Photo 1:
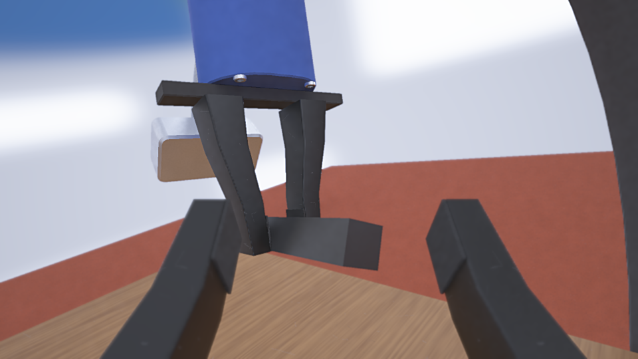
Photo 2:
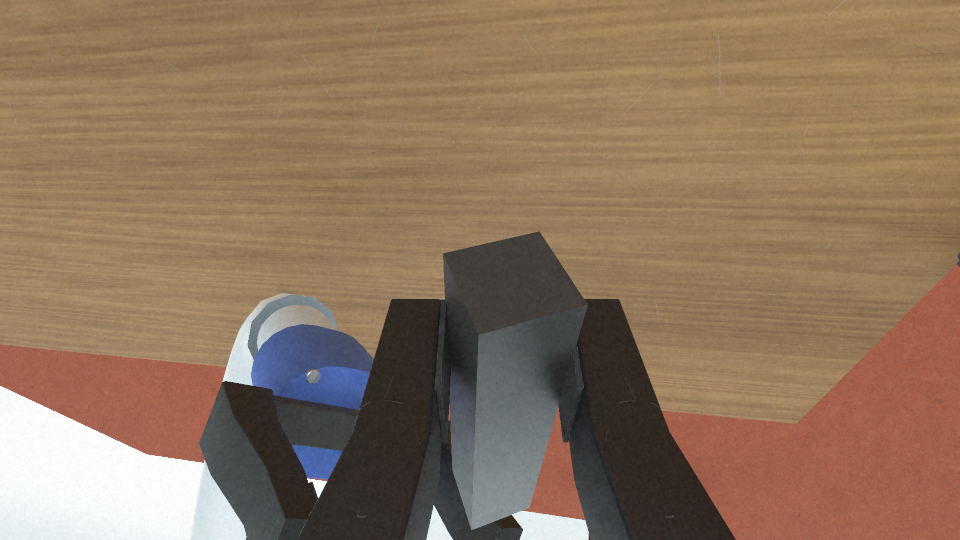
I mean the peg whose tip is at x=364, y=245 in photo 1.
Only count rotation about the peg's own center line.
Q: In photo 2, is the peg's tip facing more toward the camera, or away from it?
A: away
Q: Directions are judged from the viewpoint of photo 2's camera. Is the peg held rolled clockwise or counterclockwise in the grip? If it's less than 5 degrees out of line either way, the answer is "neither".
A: counterclockwise
